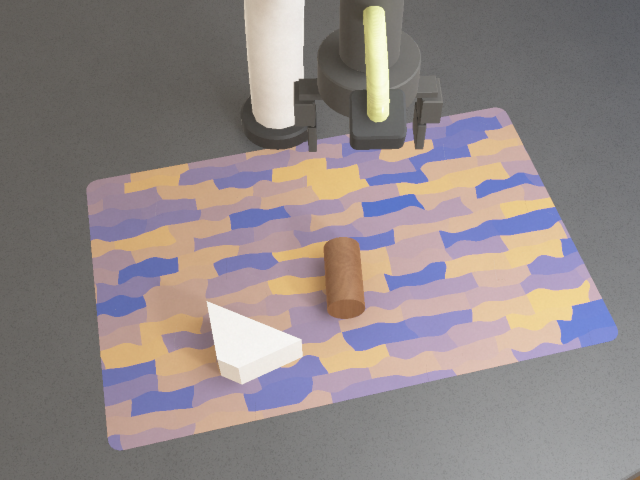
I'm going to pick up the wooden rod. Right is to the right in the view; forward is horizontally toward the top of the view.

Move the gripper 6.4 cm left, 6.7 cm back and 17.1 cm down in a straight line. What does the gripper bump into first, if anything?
Nothing
